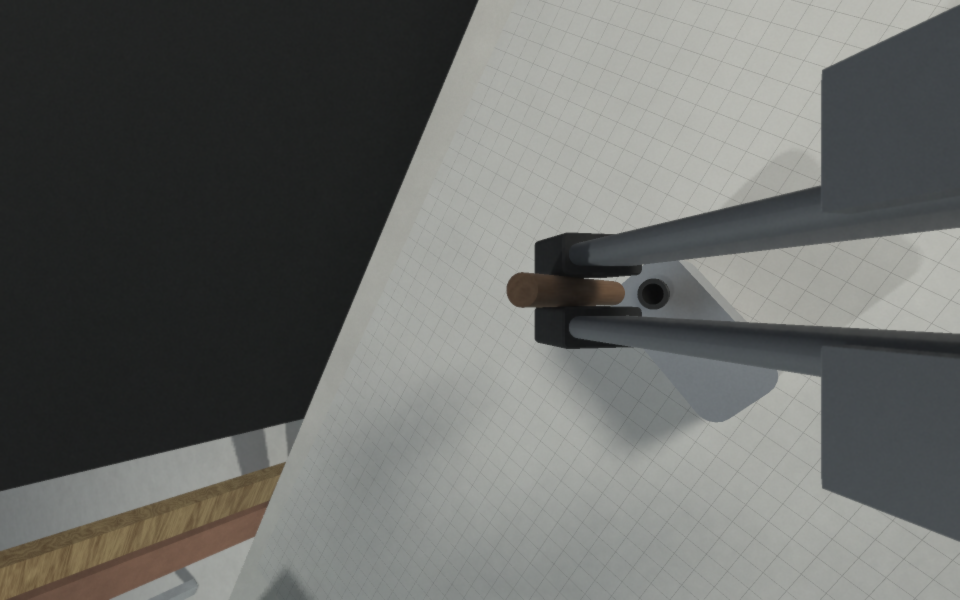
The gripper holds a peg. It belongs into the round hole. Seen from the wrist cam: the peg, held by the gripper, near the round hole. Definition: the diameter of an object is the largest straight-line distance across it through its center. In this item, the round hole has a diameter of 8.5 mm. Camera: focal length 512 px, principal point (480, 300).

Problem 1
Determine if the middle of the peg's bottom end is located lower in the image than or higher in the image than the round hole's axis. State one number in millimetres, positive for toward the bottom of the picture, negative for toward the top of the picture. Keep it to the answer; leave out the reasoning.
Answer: 0
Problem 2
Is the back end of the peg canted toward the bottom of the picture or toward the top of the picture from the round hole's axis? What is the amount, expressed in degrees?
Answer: 0.0°
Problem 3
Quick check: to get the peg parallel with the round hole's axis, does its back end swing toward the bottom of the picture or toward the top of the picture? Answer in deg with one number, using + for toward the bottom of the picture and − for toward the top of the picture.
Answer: 0.0
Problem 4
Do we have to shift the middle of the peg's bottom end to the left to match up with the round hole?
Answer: no
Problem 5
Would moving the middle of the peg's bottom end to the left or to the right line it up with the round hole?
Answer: right
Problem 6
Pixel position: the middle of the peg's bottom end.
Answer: (613, 293)
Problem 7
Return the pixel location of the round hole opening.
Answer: (652, 294)
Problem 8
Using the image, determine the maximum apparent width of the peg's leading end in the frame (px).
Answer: 24 px
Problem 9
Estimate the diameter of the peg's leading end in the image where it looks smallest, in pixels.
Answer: 23 px
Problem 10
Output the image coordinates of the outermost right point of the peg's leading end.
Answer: (624, 293)
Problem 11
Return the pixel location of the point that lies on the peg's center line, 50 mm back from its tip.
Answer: (550, 291)
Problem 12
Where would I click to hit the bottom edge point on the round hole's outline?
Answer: (652, 304)
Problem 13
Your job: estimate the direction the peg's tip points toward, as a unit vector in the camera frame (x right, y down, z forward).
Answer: [0.53, 0.00, 0.85]
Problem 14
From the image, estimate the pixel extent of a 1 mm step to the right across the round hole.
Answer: 2.6
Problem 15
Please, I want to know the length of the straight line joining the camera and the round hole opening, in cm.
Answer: 21.4 cm
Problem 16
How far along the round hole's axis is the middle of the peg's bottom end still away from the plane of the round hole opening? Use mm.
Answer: Can't tell exactly from nearly end-on: about 22 to 44 mm. A look from the side would settle it.
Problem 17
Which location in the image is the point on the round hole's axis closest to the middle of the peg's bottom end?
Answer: (623, 292)
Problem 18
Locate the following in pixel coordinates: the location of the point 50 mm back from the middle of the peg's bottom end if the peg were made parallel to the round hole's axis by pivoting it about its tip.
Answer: (550, 291)
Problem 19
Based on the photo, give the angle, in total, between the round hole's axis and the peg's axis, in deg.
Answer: 0.0°
